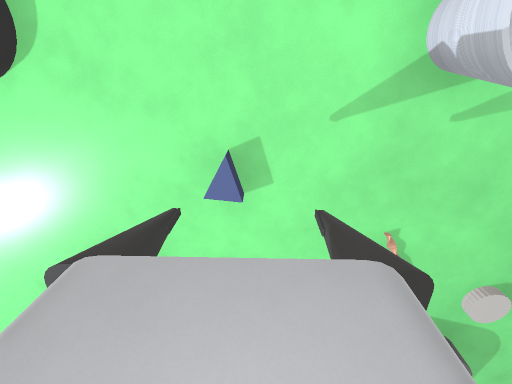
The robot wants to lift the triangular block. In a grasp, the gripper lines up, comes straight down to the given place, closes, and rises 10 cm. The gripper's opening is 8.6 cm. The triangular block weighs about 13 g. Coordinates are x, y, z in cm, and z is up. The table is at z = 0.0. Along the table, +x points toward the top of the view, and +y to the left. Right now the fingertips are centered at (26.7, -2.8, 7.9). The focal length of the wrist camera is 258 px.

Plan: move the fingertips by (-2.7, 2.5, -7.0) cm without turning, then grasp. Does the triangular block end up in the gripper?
No
